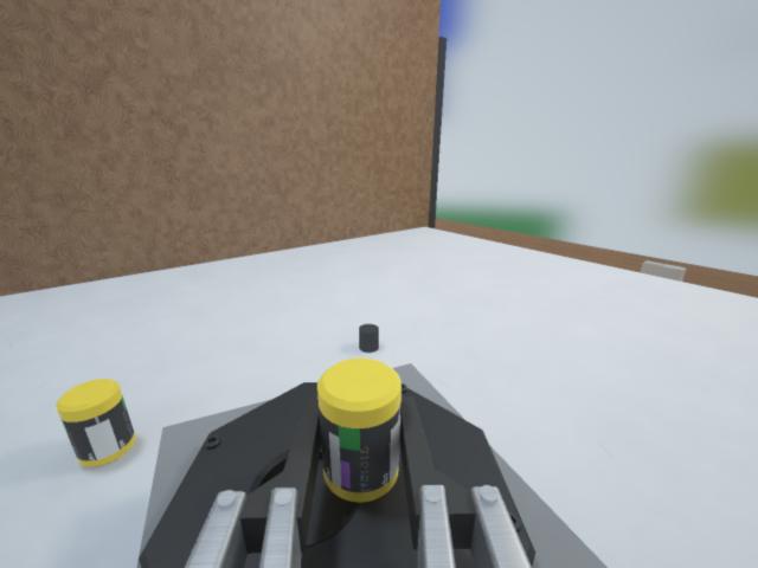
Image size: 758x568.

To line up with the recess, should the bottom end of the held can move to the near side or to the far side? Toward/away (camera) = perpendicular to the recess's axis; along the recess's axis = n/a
near side
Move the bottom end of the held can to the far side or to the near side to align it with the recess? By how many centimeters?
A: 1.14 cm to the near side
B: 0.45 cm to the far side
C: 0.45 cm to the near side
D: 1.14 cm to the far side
C
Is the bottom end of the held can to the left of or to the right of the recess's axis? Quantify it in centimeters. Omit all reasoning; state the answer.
2.14 cm right
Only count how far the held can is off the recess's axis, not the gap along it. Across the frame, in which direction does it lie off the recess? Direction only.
right
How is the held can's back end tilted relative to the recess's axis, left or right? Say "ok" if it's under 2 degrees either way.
ok
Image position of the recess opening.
(306, 488)
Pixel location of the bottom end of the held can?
(361, 470)
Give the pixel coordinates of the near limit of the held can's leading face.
(365, 500)
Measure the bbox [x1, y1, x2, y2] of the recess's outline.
[253, 448, 357, 541]
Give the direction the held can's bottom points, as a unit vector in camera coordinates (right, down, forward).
[0.01, 0.93, 0.36]
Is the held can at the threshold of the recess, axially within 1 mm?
yes
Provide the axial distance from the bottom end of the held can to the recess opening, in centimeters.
0.02
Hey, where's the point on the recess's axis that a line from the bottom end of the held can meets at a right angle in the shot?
(306, 488)
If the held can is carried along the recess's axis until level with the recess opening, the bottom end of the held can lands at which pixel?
(361, 471)
